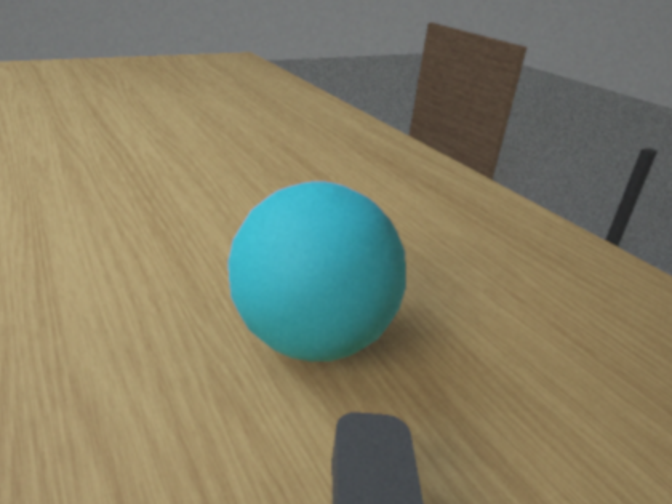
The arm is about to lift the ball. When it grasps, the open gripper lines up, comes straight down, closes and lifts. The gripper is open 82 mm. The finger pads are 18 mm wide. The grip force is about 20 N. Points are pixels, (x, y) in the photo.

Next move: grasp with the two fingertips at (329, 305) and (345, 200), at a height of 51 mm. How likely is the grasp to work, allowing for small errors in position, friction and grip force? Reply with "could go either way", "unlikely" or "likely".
could go either way
